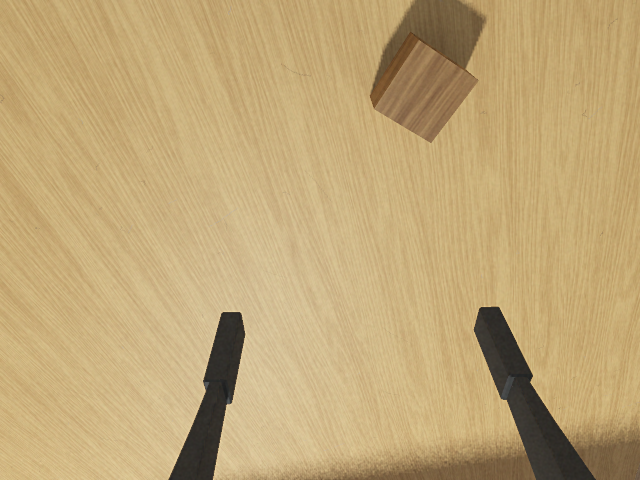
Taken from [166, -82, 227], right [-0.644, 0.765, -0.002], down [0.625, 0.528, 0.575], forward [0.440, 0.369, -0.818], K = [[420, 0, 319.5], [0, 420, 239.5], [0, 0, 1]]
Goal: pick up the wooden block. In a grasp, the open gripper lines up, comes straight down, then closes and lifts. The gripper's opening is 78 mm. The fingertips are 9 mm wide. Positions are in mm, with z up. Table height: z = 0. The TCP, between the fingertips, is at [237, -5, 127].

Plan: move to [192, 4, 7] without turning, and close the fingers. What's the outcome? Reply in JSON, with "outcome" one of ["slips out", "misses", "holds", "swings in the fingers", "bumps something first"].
{"outcome": "slips out"}
